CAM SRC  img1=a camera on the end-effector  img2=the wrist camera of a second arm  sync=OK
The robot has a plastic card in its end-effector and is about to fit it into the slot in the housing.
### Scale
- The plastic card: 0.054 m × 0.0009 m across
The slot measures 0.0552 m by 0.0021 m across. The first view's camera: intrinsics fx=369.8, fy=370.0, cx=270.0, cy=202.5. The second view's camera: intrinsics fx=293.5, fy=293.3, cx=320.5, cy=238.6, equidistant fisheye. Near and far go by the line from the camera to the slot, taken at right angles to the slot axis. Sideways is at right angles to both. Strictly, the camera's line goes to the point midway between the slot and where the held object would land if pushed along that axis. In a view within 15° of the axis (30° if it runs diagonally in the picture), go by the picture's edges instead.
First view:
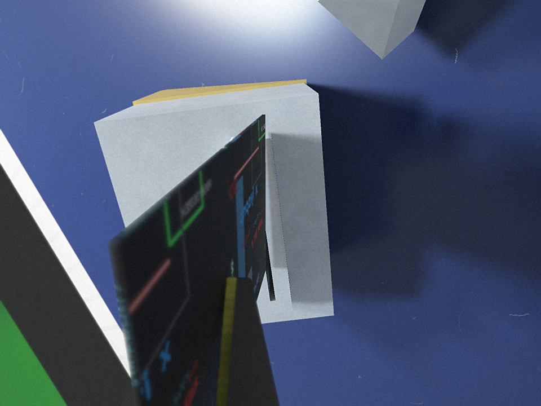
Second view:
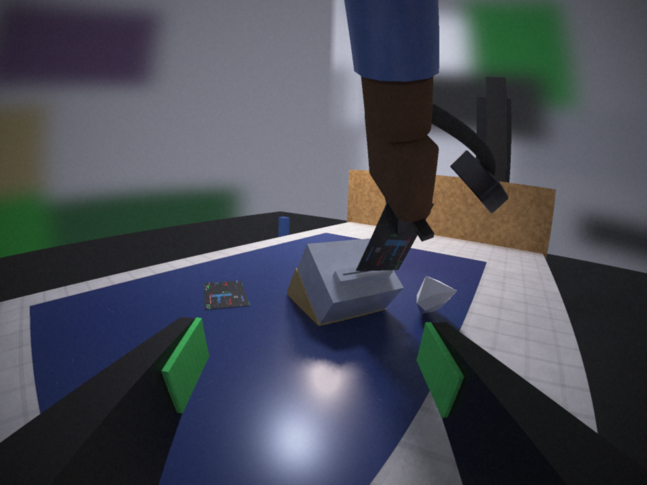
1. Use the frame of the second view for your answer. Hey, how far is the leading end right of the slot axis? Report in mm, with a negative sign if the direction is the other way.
9.9
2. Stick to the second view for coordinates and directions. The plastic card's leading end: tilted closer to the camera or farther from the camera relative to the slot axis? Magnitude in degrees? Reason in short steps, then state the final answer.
If it were straight, the plastic card would be seen about 47° from end-on
It's seen about 55° from end-on
Its rear end leans 55 - 47 = 8° farther from the camera, so its leading end points closer to the camera
Answer: Closer, 8°
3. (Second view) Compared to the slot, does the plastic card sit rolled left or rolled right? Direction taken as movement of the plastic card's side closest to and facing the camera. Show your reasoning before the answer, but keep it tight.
Across its leading end, its midline runs from (356, 271) to (397, 269)
Matched to the slot, that would run from (358, 273) to (395, 268)
So it's rolled about 7° left
Answer: Left
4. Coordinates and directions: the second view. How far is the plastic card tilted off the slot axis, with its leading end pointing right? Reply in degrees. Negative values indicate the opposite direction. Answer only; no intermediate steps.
6
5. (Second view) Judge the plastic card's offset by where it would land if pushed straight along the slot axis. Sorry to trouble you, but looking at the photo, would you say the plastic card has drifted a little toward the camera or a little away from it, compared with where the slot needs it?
away
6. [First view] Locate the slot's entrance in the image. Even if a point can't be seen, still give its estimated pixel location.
(263, 235)
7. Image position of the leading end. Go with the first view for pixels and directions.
(264, 197)
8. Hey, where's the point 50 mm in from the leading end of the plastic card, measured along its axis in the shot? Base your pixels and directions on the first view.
(226, 281)
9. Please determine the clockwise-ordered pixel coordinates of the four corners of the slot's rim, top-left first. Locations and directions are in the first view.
(249, 160), (255, 159), (275, 299), (270, 300)
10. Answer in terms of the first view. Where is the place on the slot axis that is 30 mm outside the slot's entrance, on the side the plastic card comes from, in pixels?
(264, 286)
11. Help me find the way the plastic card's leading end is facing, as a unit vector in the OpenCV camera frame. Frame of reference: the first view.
[0.14, -0.35, 0.92]
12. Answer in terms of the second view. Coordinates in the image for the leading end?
(377, 270)
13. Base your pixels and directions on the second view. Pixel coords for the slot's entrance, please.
(365, 271)
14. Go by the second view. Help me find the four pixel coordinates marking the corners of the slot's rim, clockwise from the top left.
(342, 273), (385, 267), (386, 268), (343, 275)
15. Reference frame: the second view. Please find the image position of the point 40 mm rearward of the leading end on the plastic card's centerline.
(393, 240)
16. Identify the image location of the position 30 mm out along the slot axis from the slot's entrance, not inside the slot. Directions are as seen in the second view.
(378, 252)
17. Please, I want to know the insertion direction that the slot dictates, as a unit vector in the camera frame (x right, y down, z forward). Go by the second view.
[-0.30, 0.67, 0.68]
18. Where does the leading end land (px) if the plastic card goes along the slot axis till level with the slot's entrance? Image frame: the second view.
(377, 270)
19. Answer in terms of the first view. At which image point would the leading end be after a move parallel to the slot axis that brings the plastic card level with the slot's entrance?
(264, 197)
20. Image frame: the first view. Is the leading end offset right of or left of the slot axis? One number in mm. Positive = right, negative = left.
0.6
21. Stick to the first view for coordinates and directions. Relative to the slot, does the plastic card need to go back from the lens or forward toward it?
Back from the lens, 14.3 mm.
